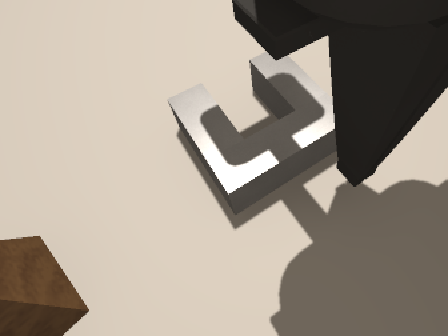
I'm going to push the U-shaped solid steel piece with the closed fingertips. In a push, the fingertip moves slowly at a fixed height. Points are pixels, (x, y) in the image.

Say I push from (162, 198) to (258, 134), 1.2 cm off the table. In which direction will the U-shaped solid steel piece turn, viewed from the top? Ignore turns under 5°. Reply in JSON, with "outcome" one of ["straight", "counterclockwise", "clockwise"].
{"outcome": "straight"}
